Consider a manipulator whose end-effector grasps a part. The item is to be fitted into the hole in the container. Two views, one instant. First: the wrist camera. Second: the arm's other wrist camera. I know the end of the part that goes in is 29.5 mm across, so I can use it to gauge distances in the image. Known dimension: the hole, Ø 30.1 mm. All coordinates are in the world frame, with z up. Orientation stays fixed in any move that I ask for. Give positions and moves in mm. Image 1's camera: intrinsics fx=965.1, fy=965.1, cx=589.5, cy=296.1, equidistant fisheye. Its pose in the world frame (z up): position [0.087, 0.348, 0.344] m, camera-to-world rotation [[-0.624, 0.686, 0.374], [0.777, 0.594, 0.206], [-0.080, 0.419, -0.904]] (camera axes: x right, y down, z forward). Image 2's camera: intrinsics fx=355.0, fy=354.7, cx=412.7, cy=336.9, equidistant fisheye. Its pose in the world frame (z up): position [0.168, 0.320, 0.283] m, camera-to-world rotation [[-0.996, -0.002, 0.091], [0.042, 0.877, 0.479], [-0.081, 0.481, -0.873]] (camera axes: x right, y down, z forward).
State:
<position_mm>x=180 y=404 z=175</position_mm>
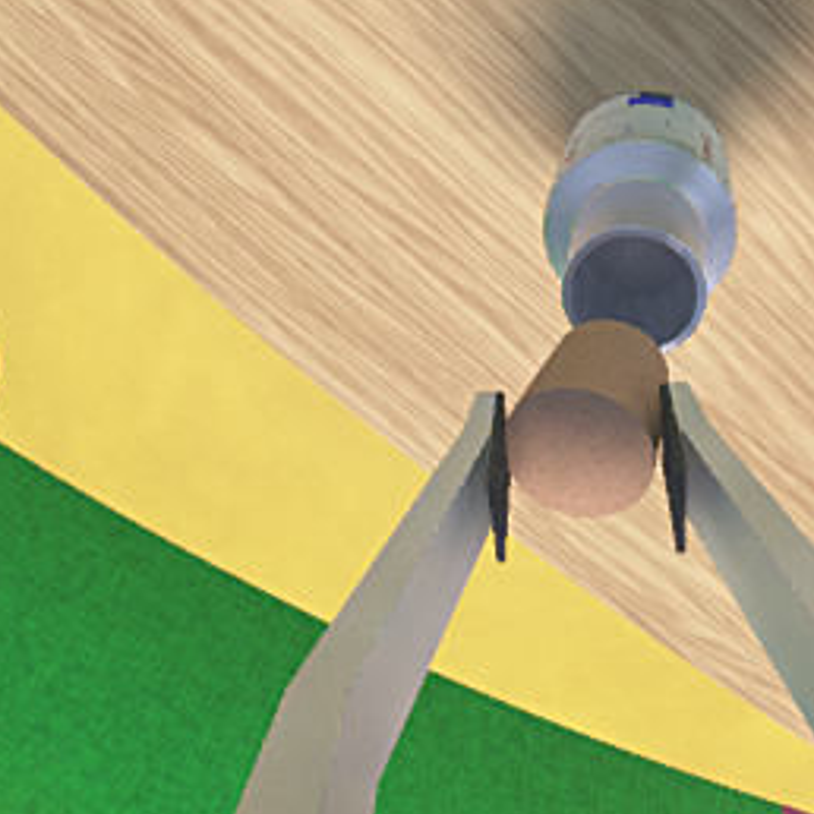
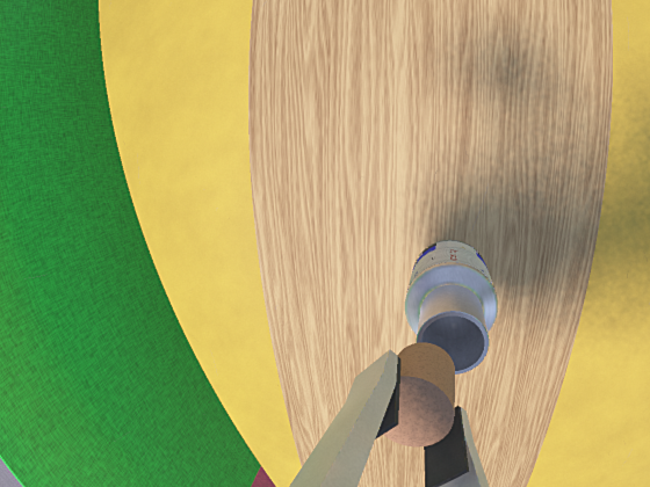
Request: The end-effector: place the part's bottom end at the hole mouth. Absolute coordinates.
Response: x=167 y=400 z=160

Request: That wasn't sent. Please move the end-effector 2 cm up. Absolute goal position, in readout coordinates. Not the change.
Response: x=180 y=404 z=195
